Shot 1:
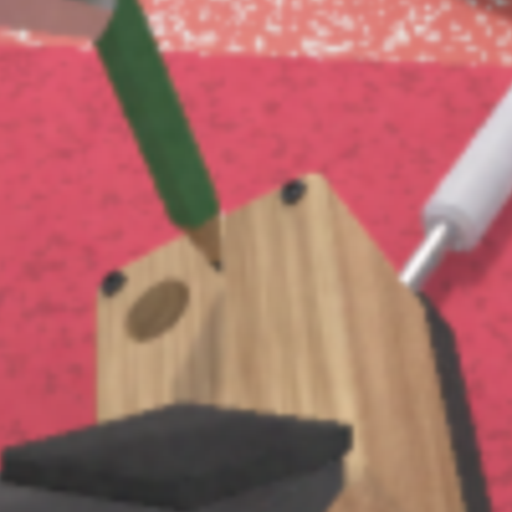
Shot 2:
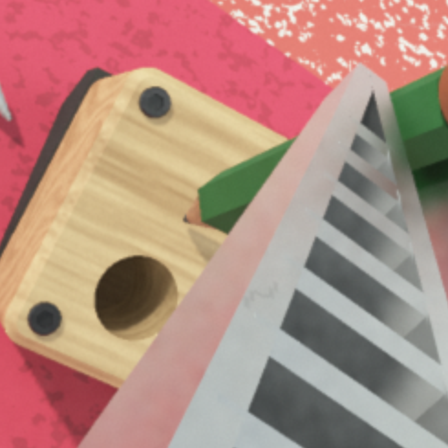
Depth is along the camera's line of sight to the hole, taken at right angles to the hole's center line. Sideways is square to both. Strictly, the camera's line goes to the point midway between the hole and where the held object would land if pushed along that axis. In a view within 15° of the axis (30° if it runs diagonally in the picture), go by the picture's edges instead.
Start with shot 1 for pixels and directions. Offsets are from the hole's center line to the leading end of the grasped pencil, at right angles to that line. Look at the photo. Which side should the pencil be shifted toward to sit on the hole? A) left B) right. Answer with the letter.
A
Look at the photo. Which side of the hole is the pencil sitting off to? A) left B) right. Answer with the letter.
B
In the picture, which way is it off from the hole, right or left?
right
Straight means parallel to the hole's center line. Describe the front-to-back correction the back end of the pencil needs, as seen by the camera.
Leaning away from the camera
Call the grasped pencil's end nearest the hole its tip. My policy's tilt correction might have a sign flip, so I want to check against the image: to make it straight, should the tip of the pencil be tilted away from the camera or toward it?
The tip should be tilted toward the camera.
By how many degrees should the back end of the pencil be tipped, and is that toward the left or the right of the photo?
12.9°, toward the left.
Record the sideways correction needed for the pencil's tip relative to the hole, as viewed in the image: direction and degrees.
Right, 12.9°
